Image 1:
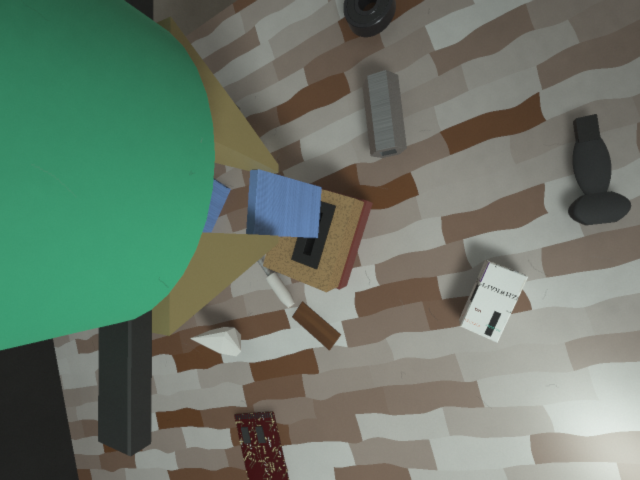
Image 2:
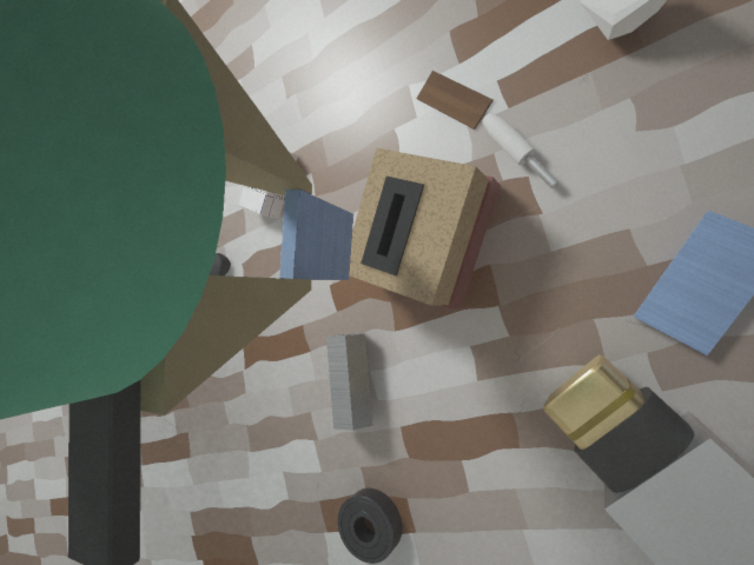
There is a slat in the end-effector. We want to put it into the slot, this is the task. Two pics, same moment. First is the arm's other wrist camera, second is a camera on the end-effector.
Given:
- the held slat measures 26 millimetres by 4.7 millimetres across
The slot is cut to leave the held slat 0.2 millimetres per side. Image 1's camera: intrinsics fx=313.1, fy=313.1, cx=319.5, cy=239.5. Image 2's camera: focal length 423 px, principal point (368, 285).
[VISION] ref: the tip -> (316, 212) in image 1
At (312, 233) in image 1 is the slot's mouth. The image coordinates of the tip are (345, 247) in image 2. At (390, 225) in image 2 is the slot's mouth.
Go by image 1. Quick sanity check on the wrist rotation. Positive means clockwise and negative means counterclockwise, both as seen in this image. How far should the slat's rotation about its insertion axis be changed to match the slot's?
13°

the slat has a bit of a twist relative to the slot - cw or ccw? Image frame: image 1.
ccw
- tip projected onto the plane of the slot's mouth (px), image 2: (368, 251)
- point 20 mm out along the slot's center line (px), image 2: (367, 217)
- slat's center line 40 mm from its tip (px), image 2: (298, 236)

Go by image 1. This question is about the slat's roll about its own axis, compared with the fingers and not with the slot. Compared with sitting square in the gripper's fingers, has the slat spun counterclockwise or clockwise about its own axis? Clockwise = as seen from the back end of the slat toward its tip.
clockwise

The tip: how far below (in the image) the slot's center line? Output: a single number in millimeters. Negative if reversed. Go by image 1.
-11.6

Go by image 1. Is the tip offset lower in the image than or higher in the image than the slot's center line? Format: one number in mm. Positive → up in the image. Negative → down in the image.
11.6

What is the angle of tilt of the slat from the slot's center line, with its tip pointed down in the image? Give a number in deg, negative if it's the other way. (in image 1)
1
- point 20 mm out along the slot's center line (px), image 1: (297, 233)

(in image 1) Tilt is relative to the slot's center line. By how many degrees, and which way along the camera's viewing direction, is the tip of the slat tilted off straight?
11° toward the camera

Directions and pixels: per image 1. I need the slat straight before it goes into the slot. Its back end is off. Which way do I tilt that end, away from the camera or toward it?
Toward the camera.
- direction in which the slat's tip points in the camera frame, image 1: [0.55, 0.02, 0.84]
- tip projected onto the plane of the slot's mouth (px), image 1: (328, 214)
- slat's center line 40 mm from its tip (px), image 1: (262, 203)
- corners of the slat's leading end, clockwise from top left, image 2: (342, 213), (354, 214), (349, 280), (338, 279)

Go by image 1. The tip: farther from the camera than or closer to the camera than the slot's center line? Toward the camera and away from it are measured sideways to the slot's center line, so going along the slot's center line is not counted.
closer

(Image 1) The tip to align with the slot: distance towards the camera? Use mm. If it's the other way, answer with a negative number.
-9.2

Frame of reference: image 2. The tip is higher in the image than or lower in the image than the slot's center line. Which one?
lower

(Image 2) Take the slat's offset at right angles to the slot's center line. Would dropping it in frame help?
No
